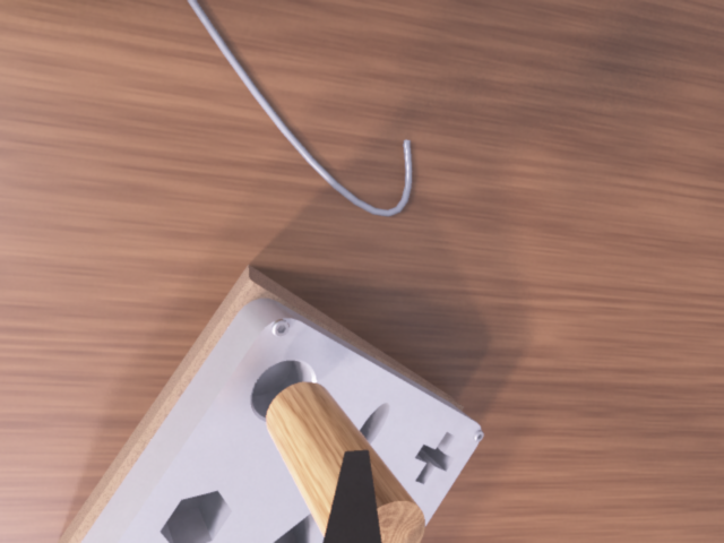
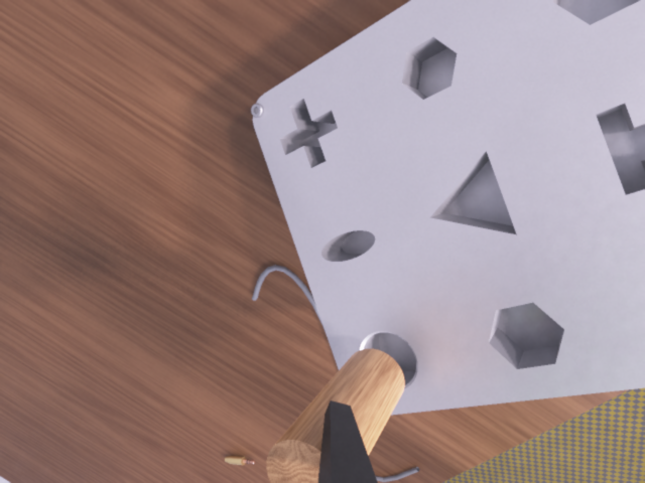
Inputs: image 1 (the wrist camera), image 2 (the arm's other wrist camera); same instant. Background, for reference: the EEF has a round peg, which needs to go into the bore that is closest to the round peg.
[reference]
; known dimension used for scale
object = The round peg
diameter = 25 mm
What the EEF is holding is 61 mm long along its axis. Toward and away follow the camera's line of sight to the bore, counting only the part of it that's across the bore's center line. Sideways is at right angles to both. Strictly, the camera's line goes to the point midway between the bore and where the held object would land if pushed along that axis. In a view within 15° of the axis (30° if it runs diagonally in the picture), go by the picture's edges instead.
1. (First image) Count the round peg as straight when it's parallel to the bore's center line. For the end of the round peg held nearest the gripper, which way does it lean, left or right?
left

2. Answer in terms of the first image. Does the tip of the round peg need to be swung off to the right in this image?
No.

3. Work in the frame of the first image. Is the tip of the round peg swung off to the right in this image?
Yes.

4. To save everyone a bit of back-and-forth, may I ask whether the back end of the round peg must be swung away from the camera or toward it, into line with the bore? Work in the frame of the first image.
Away

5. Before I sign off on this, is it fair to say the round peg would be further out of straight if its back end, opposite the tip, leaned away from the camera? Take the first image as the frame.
No

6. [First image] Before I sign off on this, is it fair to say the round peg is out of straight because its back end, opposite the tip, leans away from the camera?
No

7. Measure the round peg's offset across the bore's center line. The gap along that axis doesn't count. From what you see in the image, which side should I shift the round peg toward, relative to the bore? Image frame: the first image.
The right

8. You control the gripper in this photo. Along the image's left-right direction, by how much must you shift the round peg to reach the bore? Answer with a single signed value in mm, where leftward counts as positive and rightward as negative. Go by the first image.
-1 mm
